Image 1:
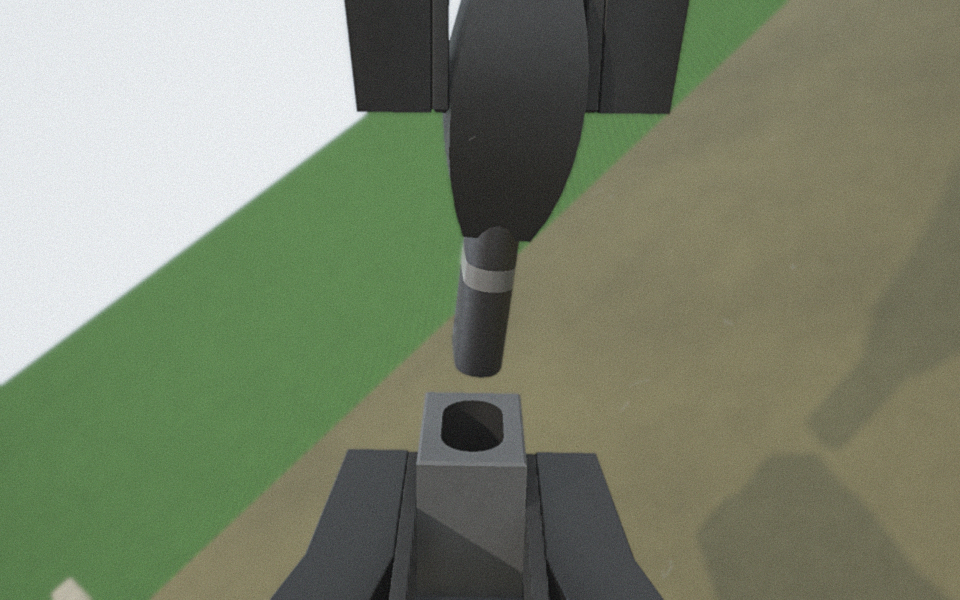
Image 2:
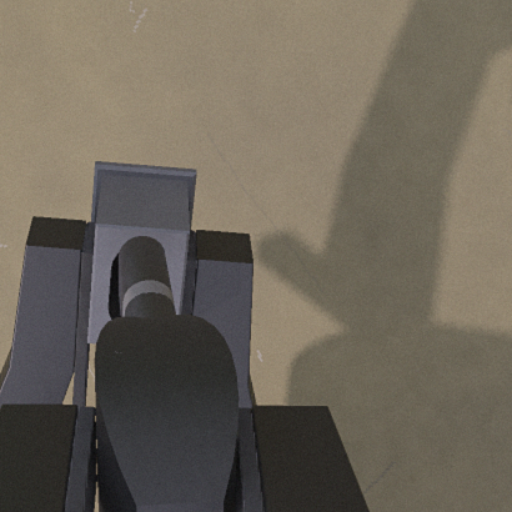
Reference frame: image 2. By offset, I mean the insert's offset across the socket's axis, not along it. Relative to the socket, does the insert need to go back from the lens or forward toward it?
Back from the lens, 6.6 mm.

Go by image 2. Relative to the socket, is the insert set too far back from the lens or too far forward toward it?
Too far forward toward the lens, 6.6 mm.

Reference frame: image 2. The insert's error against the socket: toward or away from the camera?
Toward

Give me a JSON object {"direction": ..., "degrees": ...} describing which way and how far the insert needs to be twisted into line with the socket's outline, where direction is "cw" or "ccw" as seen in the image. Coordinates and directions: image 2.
{"direction": "cw", "degrees": 5}

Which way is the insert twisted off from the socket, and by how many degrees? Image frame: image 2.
Counterclockwise, 5°

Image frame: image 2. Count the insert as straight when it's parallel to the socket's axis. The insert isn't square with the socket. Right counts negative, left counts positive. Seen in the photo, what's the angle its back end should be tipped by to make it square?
5°

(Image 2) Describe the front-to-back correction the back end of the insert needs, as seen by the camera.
Leaning toward the camera

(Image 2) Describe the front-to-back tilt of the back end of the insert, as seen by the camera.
Leaning away from the camera

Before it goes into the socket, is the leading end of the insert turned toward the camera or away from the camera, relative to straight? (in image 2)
toward
